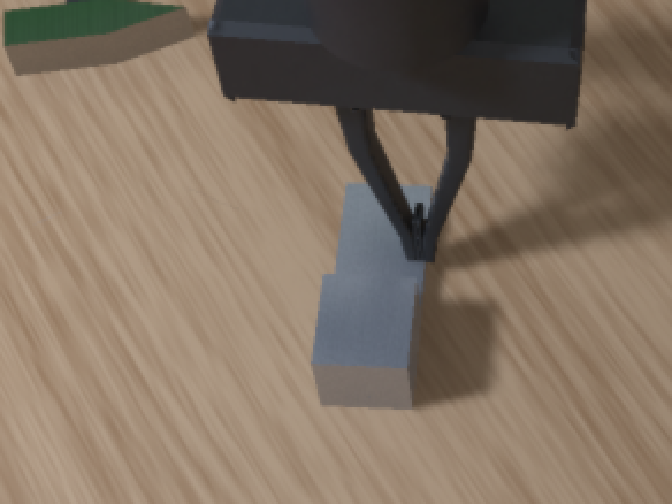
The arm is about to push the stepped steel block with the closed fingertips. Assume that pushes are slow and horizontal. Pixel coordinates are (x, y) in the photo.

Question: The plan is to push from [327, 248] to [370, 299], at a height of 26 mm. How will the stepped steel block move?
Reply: It slides along with almost no turn.
